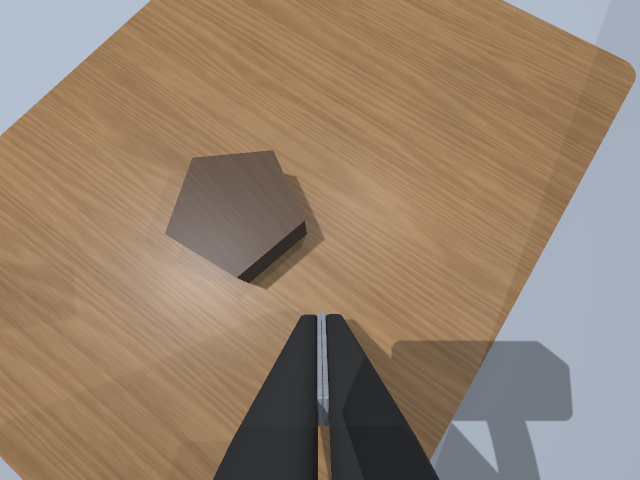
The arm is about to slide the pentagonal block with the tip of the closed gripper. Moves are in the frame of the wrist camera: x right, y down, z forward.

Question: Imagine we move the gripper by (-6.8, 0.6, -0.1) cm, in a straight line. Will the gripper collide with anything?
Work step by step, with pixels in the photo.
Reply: Path of the gripper's tip: (321, 323) to (155, 340)
Height above the table: 1.3 cm to 1.3 cm
Nothing is in the way.
Answer: No.
